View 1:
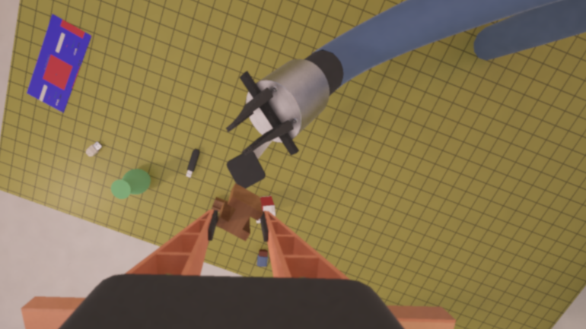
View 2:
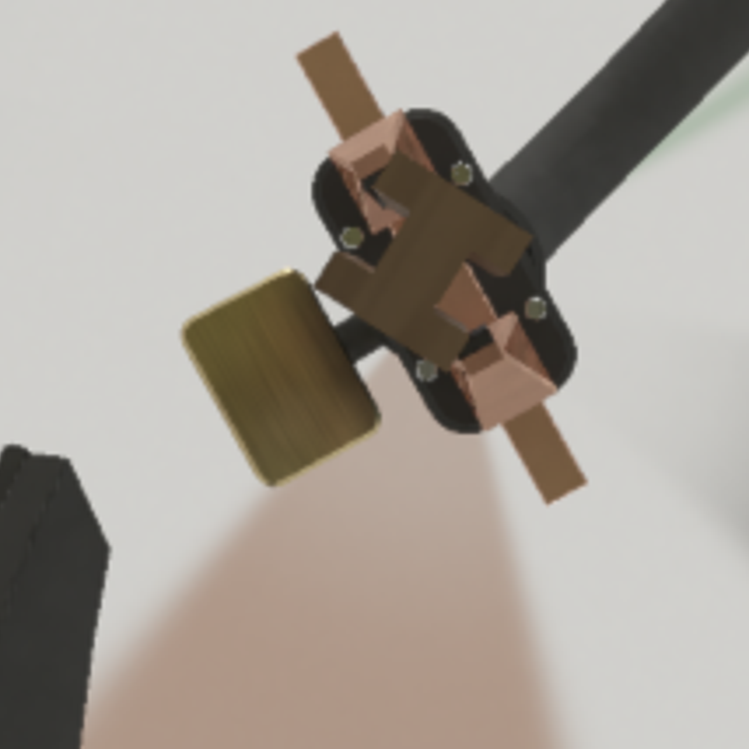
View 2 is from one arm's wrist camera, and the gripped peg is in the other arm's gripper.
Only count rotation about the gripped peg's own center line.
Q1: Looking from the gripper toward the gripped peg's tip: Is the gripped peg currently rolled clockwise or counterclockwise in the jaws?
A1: Clockwise
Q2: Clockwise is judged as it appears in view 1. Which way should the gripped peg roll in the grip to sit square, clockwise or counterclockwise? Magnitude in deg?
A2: Counterclockwise, 28°
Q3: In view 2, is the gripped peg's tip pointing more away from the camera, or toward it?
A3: Toward
